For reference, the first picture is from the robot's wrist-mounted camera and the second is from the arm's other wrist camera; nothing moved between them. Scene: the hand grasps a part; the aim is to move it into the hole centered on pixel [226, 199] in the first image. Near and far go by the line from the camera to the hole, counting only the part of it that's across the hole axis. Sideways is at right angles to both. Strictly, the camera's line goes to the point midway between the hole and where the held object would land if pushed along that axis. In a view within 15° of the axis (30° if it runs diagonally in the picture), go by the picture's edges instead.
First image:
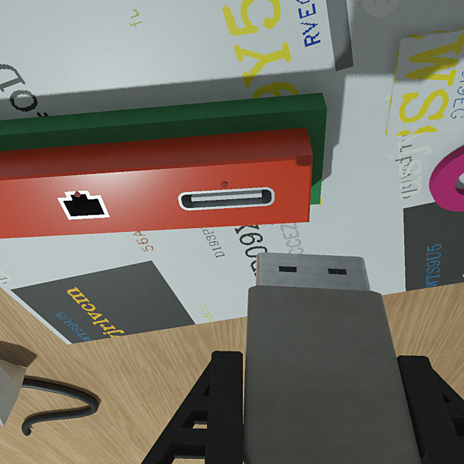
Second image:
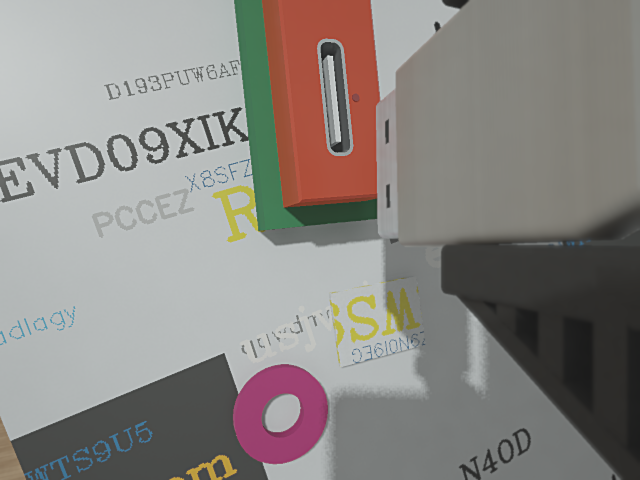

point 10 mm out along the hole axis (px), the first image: (224, 220)
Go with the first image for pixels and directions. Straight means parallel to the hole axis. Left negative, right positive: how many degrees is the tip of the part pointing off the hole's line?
2°
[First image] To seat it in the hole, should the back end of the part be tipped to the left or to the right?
right
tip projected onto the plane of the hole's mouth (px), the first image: (299, 197)
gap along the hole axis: 2.58 cm
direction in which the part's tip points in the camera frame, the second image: [-0.27, 0.04, 0.96]
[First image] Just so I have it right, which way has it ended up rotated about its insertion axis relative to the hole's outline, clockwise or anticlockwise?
Clockwise
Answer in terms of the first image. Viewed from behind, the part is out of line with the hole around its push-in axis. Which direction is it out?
Clockwise
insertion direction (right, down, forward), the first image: [0.04, -0.70, 0.71]
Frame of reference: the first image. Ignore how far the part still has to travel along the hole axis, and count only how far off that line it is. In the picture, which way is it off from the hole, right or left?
right
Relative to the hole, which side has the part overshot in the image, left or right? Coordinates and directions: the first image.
Right
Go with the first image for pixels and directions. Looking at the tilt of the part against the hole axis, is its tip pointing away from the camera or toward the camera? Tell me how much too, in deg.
3° toward
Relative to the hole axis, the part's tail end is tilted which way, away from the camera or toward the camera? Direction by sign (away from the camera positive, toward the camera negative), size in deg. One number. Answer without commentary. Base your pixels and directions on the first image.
3
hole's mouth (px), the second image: (335, 97)
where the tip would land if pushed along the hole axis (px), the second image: (339, 186)
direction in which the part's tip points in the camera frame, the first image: [0.06, -0.74, 0.67]
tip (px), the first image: (309, 259)
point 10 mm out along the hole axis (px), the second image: (350, 84)
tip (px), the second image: (387, 170)
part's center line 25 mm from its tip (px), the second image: (460, 136)
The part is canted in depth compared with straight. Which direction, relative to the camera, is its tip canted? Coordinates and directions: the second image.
Away from the camera
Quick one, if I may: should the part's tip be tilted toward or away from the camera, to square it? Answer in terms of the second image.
Toward
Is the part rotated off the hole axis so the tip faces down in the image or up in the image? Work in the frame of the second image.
down
